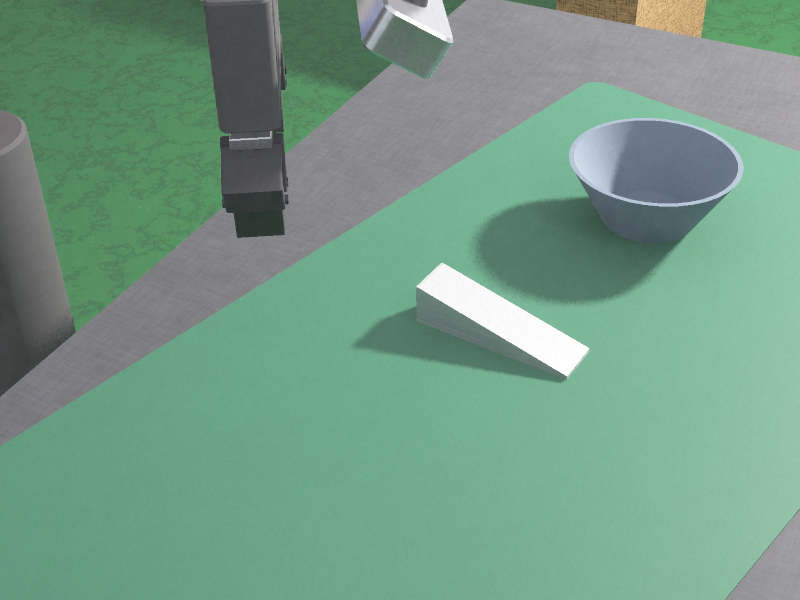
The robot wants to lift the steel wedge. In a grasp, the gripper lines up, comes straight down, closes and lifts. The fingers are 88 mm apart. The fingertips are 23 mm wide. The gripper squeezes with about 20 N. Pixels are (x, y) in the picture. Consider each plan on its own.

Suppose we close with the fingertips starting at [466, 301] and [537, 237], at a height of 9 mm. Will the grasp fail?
Yes.

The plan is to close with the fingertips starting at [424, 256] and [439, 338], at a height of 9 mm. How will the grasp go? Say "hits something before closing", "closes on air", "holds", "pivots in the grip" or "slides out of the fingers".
slides out of the fingers

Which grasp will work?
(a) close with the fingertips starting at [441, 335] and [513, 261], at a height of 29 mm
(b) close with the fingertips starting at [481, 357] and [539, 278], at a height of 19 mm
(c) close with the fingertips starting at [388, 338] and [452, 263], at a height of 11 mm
(c)

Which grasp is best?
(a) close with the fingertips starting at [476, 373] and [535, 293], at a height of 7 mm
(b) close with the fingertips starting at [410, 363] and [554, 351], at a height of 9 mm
(a)
